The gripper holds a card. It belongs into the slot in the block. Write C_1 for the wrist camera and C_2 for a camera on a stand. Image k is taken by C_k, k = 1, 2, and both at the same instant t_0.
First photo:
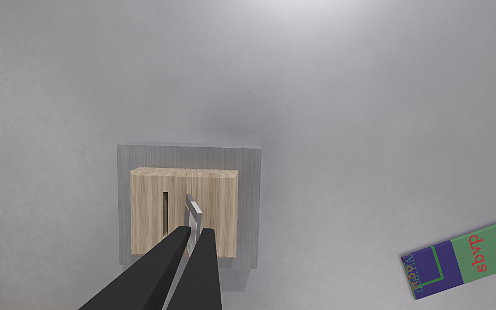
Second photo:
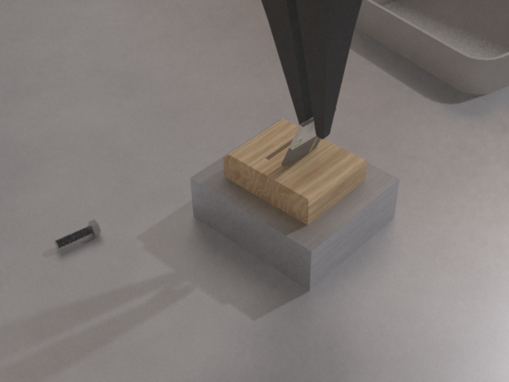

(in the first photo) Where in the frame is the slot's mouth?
[165, 214]

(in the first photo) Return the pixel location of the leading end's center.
[186, 215]

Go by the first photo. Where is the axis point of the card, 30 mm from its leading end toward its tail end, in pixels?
[196, 238]

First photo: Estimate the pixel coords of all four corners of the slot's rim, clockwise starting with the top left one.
[163, 192], [167, 192], [167, 236], [163, 236]

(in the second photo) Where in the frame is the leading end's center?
[299, 156]

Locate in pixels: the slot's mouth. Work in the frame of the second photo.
[282, 148]

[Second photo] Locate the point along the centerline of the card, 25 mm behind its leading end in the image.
[314, 125]

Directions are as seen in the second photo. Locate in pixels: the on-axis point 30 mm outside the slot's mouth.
[283, 99]

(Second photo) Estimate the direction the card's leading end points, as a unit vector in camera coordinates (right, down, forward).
[-0.25, 0.56, 0.79]

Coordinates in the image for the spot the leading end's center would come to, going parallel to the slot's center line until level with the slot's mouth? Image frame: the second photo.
[298, 157]

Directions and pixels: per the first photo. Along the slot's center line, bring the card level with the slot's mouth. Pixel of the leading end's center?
[186, 215]

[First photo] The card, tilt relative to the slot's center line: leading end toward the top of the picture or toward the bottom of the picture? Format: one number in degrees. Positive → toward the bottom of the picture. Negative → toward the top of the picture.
-1

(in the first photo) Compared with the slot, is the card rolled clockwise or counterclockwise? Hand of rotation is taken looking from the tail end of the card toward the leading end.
Clockwise

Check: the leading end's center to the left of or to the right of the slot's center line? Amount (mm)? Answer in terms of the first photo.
Right, 11.3 mm

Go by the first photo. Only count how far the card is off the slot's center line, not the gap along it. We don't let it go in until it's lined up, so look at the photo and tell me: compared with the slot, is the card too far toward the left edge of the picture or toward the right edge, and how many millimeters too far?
Toward the right edge, 11.3 mm

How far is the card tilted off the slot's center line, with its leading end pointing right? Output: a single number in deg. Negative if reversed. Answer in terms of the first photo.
-21

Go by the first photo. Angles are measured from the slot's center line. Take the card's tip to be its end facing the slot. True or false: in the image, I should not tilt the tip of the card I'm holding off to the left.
True

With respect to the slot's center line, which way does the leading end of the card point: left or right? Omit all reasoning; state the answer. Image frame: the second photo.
Left

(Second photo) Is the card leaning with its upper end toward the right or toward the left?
Its upper end is leaning toward the right.

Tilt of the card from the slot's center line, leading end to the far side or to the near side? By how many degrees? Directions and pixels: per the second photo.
Far side, 14 degrees

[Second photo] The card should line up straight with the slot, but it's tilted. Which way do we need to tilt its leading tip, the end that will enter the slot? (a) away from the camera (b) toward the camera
b
